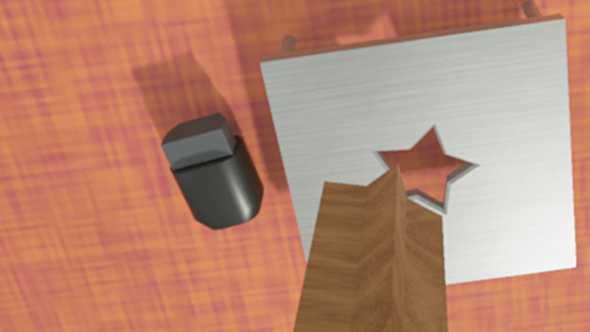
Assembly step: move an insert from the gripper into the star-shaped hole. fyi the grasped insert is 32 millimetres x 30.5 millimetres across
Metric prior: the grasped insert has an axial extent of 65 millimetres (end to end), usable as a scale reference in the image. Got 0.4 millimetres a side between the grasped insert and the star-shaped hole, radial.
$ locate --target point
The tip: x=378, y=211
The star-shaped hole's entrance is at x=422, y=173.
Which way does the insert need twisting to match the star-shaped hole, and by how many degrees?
Counterclockwise, 8°
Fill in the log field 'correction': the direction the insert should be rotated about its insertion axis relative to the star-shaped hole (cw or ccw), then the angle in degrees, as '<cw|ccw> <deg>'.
ccw 8
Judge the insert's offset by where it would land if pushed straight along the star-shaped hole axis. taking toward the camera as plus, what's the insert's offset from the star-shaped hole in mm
+21.3 mm
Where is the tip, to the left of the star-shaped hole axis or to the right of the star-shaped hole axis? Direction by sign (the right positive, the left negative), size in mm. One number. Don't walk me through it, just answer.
-14.2
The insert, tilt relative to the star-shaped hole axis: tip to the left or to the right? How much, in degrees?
5° right
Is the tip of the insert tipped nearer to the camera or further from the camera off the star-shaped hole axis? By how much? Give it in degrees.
0°
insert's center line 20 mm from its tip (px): x=373, y=266
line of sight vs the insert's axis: 39°
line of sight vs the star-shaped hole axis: 35°
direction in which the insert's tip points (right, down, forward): [0.04, -0.40, 0.92]
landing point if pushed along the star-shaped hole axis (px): x=374, y=121
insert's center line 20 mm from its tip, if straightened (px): x=380, y=265
